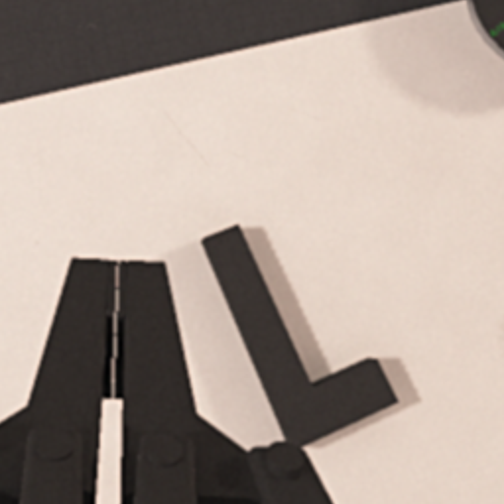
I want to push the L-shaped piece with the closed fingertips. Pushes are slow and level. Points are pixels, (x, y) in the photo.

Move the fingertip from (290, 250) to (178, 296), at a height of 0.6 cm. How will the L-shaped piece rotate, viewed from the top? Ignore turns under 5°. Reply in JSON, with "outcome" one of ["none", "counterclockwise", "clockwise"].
{"outcome": "counterclockwise"}
